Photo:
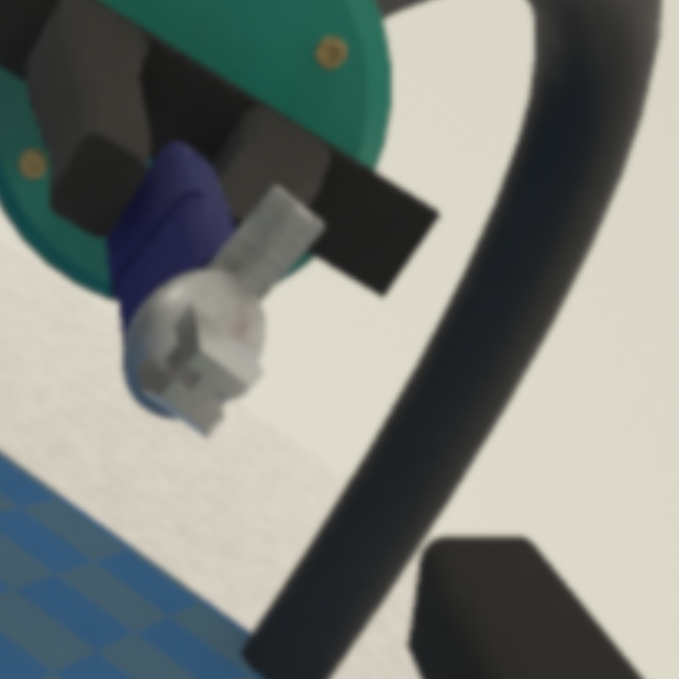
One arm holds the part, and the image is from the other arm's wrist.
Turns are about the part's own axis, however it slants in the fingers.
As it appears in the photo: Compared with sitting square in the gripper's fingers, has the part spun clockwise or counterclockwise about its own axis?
Clockwise
